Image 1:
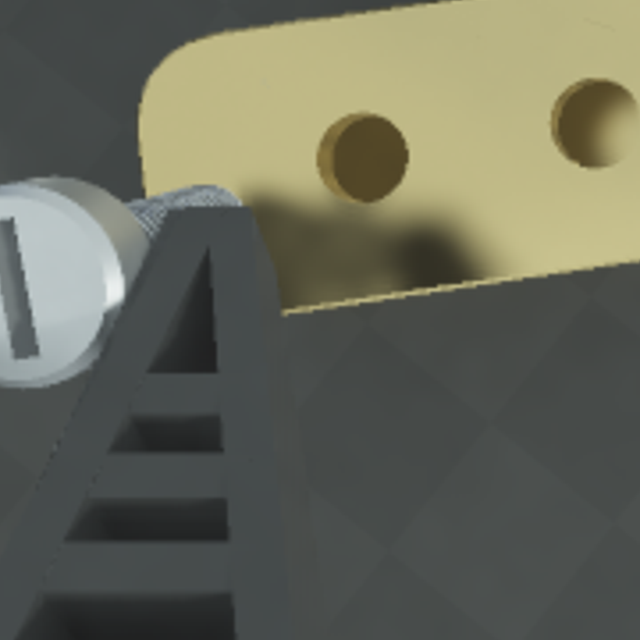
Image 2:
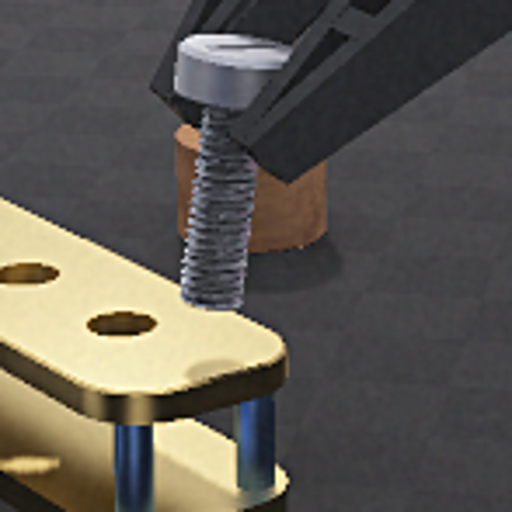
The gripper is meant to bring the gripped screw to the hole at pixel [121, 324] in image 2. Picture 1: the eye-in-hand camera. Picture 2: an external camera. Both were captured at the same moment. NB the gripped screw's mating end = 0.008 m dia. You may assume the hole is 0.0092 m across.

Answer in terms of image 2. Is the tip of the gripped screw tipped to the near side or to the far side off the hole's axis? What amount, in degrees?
3 degrees to the near side
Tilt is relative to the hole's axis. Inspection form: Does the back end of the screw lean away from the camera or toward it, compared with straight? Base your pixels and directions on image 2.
The back end leans 3° away from the camera.
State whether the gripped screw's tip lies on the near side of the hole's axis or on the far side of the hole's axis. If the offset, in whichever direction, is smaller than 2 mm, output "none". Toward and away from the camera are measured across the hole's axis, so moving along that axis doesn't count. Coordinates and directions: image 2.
Near side
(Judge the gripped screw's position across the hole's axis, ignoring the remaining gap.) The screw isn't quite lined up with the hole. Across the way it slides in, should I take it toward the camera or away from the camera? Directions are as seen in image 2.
away
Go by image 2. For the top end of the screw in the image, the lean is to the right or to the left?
right
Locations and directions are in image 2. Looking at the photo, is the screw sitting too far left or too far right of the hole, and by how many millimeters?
Too far right, 11.2 mm
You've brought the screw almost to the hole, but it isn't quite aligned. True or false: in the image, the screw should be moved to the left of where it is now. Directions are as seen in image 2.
True
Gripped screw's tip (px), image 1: [209, 223]
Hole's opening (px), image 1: [362, 158]
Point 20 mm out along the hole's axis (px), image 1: [287, 148]
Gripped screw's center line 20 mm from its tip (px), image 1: [102, 259]
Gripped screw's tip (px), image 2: [210, 302]
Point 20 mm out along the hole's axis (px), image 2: [117, 175]
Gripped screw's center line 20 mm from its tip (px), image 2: [229, 147]
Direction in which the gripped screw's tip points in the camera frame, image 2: [-0.13, 0.95, 0.30]
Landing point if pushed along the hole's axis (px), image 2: [210, 346]
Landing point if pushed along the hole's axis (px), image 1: [235, 223]
